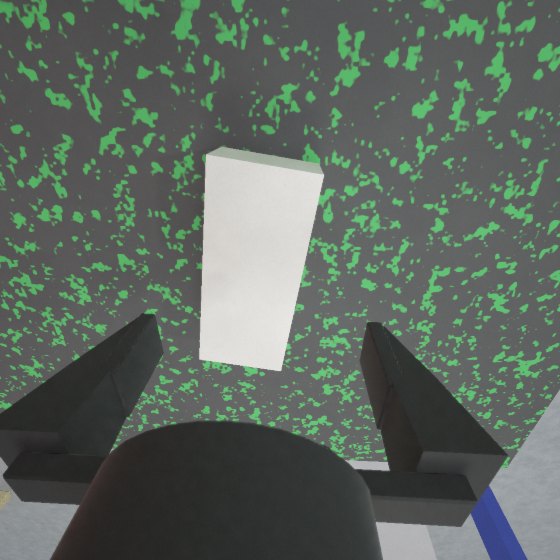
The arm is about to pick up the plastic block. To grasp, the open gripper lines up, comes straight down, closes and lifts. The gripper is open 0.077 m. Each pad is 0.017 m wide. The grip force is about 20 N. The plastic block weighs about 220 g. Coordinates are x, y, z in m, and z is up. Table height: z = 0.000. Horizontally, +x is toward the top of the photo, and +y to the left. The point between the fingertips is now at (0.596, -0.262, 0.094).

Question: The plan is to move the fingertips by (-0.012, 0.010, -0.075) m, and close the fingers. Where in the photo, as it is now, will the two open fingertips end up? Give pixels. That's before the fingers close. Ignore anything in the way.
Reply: (194, 271) and (318, 275)

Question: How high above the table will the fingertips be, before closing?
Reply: 0.019 m

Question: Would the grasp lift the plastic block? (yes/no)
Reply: yes
